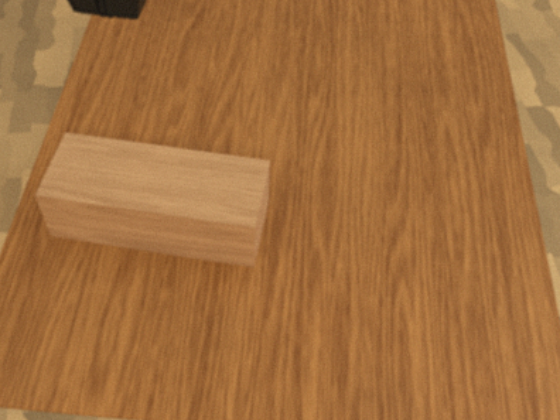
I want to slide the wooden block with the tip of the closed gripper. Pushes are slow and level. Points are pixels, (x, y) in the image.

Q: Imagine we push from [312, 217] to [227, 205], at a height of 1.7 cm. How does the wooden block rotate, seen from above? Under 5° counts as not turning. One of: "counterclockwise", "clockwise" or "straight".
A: straight
